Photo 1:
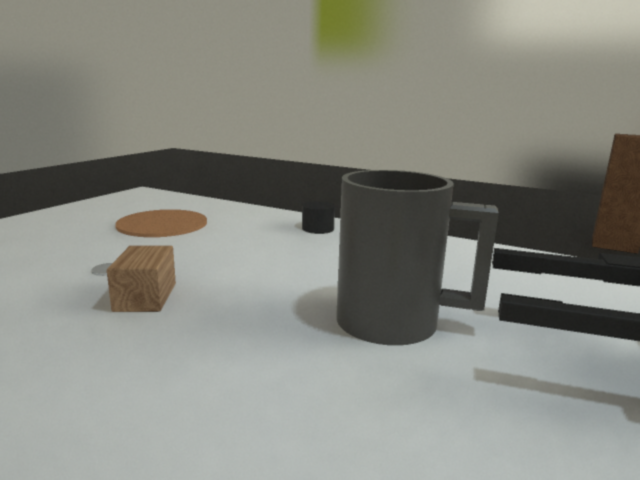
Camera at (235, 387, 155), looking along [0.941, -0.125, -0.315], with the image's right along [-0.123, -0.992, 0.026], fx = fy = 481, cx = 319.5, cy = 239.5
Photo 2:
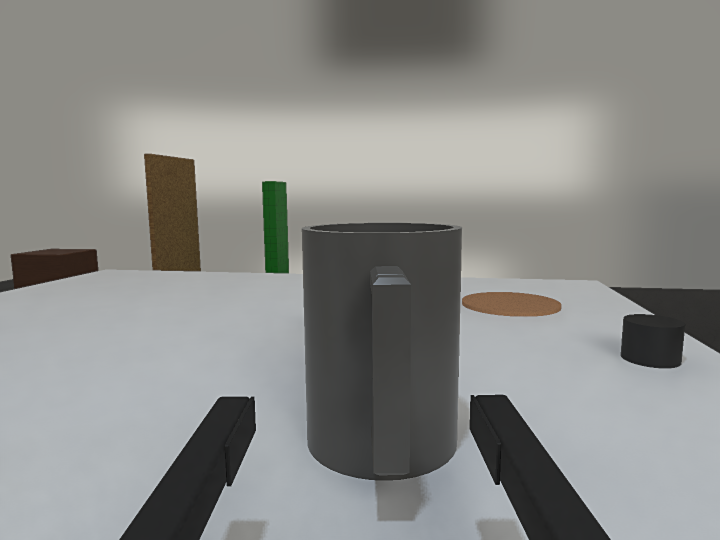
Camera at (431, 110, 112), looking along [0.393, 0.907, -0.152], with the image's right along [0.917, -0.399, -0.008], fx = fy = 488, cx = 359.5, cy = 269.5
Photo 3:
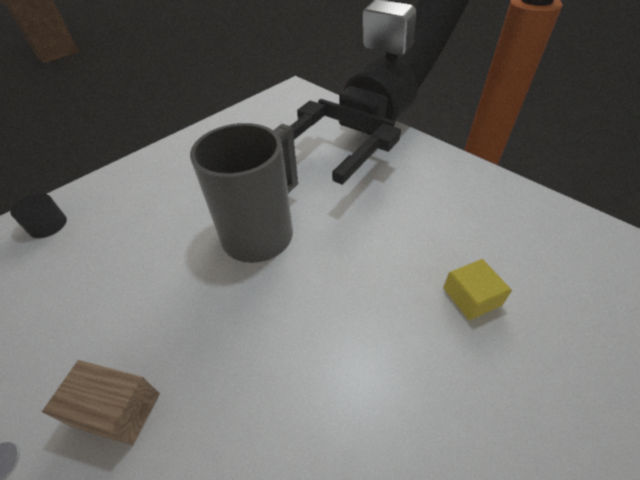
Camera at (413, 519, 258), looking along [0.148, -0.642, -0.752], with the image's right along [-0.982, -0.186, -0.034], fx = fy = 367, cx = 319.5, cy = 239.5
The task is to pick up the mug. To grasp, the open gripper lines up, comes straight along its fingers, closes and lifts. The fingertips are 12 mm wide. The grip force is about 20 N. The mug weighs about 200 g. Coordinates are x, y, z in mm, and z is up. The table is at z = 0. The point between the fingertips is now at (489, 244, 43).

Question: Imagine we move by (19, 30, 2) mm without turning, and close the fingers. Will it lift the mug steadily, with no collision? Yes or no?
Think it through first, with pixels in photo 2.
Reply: Open fingertips: (287, 369) and (462, 367)
Their height above the table: 45 mm
Way in: clear.
The fingers overlap it by 31 mm from their tips.
Width at the pads: 17 mm
Once gripped, the pads press on it head-on.
Weight: about 200 g
Center of mass: (382, 352)
The pads can hold that.
Answer: Yes
